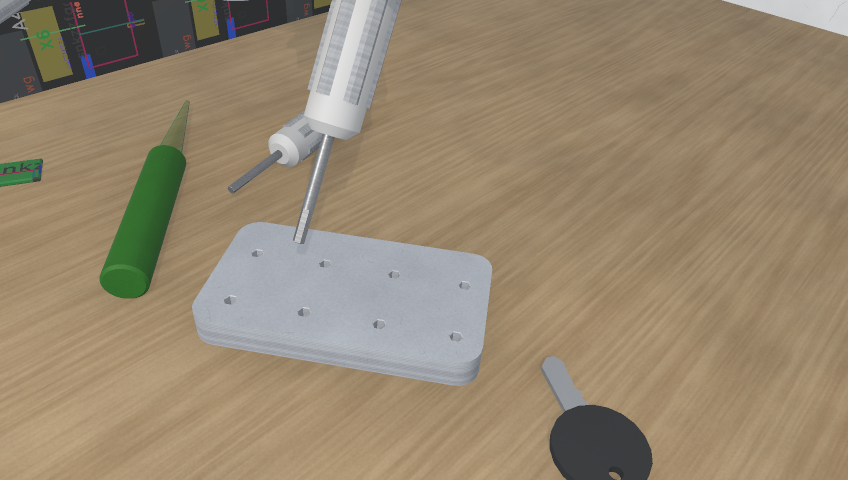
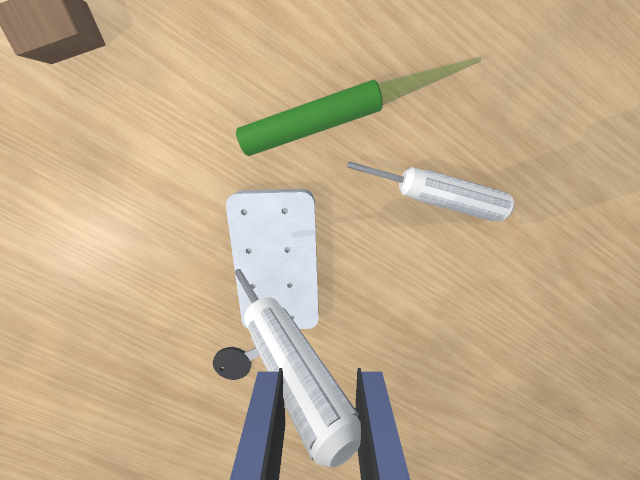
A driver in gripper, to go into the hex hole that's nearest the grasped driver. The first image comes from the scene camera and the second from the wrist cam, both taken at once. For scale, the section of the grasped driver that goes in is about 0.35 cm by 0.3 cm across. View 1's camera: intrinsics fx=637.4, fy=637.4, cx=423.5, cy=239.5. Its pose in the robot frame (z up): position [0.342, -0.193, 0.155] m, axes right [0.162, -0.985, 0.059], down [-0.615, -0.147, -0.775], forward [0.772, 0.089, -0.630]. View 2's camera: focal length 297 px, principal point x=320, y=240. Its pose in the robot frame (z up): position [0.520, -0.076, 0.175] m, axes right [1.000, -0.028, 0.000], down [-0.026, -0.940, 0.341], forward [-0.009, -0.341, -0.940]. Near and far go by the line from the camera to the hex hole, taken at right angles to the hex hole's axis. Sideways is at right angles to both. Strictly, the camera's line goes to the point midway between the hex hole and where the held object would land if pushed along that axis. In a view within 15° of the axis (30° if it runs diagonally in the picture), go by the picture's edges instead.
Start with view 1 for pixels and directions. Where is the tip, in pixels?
x=298, y=242

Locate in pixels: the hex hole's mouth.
x=304, y=311

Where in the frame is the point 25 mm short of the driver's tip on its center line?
x=322, y=157

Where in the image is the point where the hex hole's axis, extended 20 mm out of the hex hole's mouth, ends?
x=300, y=263

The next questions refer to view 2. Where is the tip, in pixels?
x=237, y=271

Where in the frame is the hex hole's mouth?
x=248, y=251

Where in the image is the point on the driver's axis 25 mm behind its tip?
x=254, y=299

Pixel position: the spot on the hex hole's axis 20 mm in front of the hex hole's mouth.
x=240, y=265

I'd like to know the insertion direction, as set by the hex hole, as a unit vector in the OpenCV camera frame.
[0.00, -0.34, 0.94]

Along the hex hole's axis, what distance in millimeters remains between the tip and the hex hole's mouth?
28 mm

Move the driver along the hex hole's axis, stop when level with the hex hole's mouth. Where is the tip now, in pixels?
x=249, y=250

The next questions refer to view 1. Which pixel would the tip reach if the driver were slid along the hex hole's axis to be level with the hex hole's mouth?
x=304, y=310

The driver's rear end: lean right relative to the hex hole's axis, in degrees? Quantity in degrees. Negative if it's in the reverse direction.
20

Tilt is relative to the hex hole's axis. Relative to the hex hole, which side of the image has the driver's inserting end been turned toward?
Left

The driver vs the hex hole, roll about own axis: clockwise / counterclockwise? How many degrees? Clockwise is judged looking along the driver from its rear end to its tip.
Hard to tell from this view: probably between 23° clockwise and 6° counterclockwise. A closer look or another angle would help.

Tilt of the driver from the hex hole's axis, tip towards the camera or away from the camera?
towards

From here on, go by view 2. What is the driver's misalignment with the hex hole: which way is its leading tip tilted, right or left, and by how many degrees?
Left, 31 degrees
